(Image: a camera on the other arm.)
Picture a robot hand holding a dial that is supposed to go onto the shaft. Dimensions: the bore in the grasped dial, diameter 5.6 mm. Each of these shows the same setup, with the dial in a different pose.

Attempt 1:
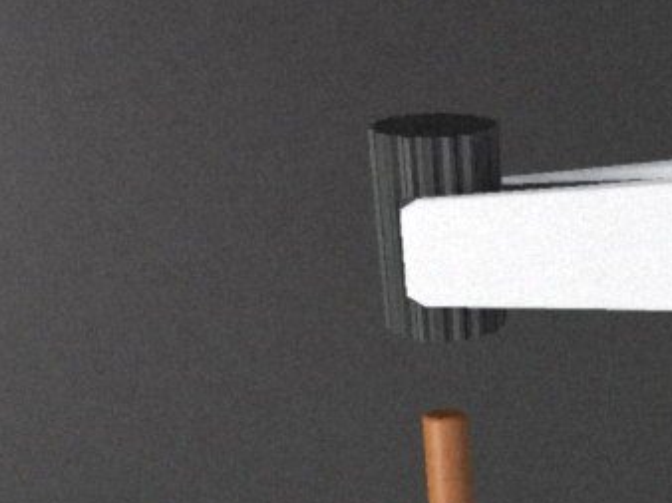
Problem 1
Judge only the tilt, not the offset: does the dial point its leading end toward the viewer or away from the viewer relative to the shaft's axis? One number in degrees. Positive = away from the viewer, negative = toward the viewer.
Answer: 9

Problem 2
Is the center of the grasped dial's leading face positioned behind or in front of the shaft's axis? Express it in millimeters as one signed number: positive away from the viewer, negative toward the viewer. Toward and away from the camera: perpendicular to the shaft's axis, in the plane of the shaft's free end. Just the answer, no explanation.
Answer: 3.9
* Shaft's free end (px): (444, 413)
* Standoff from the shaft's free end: 10.3 mm

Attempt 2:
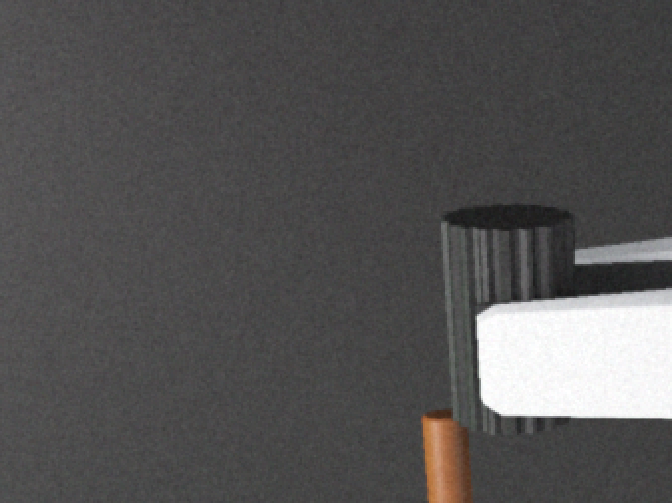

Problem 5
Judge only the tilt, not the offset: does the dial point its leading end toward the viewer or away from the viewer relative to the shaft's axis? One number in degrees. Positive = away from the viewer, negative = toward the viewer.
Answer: 6

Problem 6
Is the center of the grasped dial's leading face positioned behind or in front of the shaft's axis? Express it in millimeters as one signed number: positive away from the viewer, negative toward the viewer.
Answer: -4.6
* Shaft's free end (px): (444, 413)
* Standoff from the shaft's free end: 0.8 mm

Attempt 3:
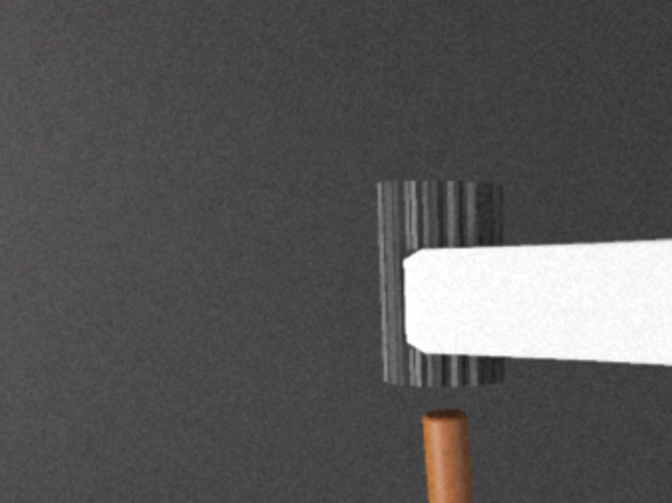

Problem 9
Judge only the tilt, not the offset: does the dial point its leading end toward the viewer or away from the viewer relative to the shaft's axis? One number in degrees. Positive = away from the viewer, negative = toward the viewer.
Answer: -7

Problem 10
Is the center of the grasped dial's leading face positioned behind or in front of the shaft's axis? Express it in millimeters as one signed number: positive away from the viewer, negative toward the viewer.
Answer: 1.5
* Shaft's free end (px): (444, 413)
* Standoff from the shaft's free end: 3.7 mm

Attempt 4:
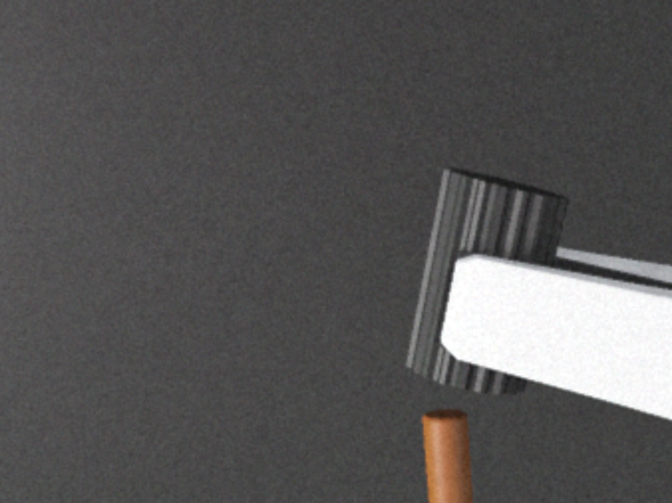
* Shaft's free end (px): (444, 413)
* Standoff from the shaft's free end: 4.4 mm
